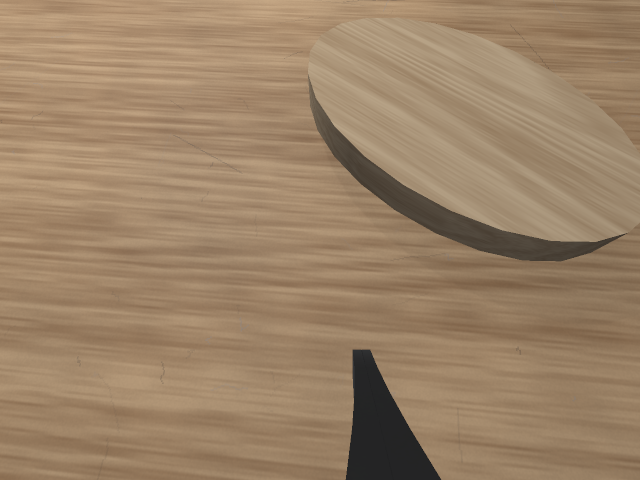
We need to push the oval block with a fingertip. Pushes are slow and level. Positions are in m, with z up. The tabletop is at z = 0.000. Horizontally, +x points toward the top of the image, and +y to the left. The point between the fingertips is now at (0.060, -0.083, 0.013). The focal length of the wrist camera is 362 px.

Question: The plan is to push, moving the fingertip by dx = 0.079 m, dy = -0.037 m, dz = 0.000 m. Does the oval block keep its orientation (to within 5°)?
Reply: Yes.

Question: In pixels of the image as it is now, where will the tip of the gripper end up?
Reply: (444, 155)

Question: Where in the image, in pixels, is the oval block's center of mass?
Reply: (455, 129)
